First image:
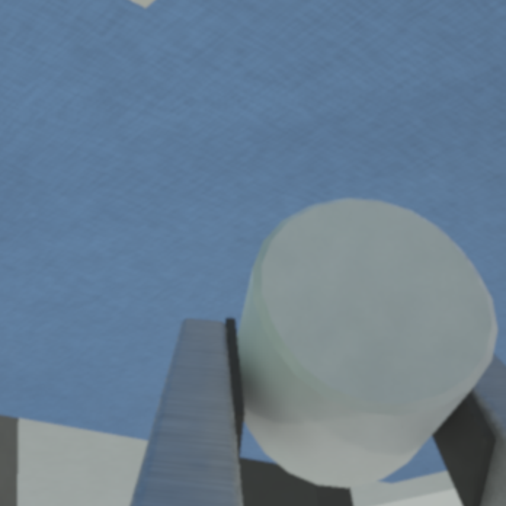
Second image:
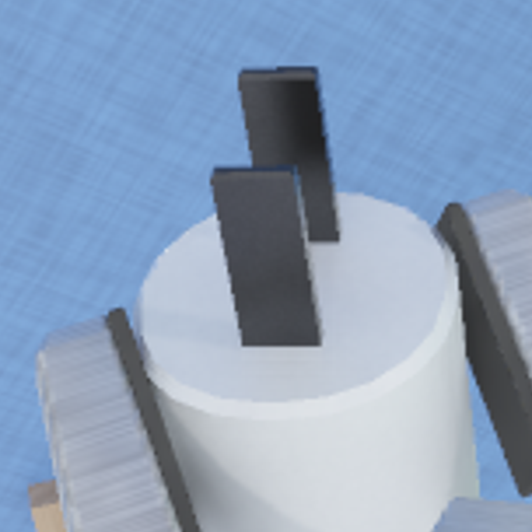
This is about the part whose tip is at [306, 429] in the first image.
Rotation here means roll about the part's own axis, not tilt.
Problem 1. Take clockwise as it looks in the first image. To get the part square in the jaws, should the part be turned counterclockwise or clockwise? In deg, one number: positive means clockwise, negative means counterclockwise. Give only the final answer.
27.0
